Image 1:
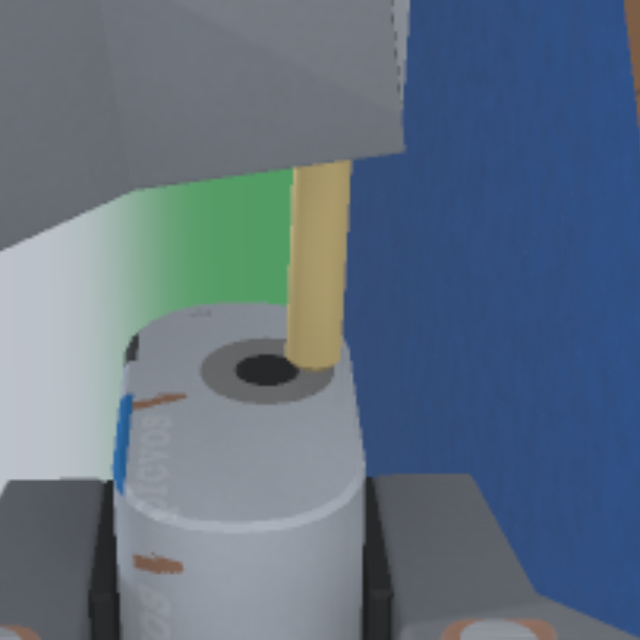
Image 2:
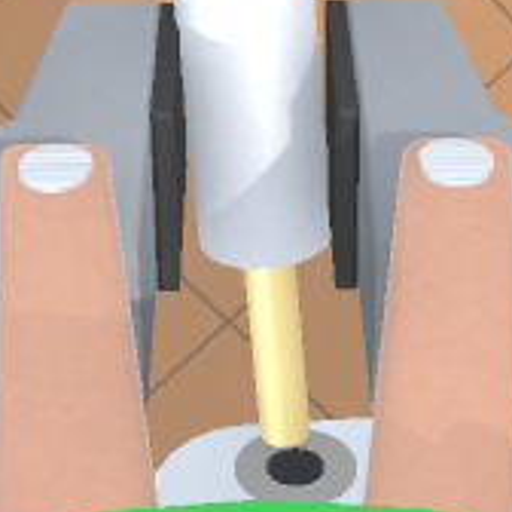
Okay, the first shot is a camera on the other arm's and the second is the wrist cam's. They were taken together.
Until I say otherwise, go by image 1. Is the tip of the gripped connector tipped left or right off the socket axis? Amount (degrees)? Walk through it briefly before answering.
Tip at (312,363)
10 mm back along its center line: (318,235)
If it were straight, that would be at (313,239)
The difference has a component of 5.1 px right
At about 14.27 px/mm, that's 5.1 / 14.27 = 0.4 mm
Its rear end leans asin(0.4 / 10) = 2° that way, so its tip points left
=> Left, 2°
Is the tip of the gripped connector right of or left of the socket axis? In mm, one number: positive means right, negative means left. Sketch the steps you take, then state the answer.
Tip at (312,363), socket at (267,370)
Gap along the axis ≈ 0.3 mm
Pushed straight in, it lands at (312,366)
Its miss has a component of 45.6 px right
Scale that way ≈ 13.79 px/mm
Offset = 45.6 / 13.79 = 3.3 mm
=> +3.3
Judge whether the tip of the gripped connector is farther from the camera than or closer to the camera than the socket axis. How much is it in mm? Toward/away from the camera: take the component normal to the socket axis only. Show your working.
Image 1: tip at (312,363), socket at (267,370)
Image 2: tip at (286,438), socket at (295,467)
Let g be the gap along the axis, d the offset away from image 1's camera, and s the offset to the right in image 1
s ≈ 3.3 mm
In image 1 it looks 0.5 mm out along the axis: 0.87 g + 0.49 d - 0.01 s = 0.5
In image 2 it looks -0.7 mm across the axis (right is positive): -1.0 d - 0.05 s = -0.7
Solving: g = 0.3 mm, d = 0.5 mm
=> Farther, 0.5 mm
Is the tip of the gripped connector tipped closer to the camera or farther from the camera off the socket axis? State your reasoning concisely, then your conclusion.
If it were straight, the gripped connector would be seen about 61° from end-on
It's seen about 65° from end-on
Its rear end leans 65 - 61 = 4° farther from the camera, so its tip points closer to the camera
=> Closer
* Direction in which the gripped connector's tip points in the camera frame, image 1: [-0.02, 0.92, 0.38]
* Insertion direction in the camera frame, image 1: [0.01, 0.90, 0.44]
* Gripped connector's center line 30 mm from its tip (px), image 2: (252,91)
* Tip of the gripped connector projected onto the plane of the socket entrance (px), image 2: (286,441)
